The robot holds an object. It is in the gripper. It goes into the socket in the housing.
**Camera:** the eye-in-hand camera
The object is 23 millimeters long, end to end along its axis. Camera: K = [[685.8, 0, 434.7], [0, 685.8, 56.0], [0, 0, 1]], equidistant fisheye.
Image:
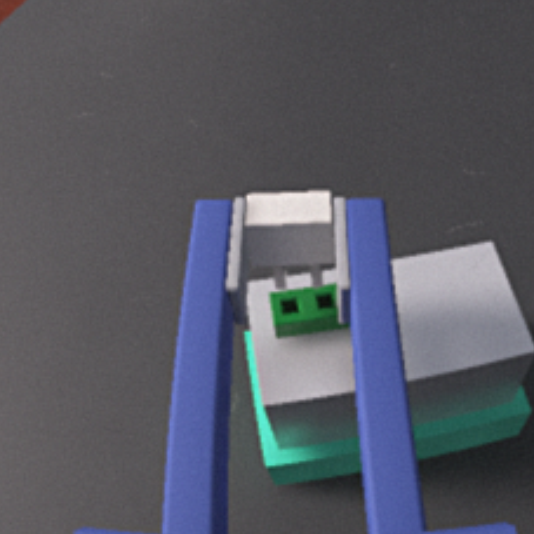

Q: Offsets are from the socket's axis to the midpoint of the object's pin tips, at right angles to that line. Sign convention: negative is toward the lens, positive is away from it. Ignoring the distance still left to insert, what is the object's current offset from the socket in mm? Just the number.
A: 1
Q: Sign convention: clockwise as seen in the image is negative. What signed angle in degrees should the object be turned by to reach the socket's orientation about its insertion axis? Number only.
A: 8
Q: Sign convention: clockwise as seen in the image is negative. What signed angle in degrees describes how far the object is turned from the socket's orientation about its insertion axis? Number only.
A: -8
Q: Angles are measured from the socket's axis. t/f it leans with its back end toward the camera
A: false
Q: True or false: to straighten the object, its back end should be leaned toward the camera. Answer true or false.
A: true
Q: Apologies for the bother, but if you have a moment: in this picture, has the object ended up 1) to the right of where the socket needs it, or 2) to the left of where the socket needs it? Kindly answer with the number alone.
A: 2
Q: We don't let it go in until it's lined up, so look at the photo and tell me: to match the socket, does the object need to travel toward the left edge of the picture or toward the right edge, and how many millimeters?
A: Toward the right edge, 1 mm
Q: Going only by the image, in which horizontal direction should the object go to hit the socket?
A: Rightward
